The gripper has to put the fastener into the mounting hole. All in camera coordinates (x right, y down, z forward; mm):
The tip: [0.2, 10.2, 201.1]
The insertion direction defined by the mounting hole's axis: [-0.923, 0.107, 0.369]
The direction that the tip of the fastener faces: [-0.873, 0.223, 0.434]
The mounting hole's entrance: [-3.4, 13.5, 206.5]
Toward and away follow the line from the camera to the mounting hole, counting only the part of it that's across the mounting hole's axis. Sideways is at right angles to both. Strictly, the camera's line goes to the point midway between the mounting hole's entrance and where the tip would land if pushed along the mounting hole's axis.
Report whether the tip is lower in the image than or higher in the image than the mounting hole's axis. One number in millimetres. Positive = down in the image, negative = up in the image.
-2.6
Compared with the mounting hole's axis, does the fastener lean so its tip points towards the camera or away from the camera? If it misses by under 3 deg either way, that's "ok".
away
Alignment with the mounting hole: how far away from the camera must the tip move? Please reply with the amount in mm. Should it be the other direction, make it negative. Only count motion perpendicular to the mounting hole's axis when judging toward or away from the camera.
3.8
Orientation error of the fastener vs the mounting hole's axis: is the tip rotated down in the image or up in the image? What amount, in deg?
7 deg down
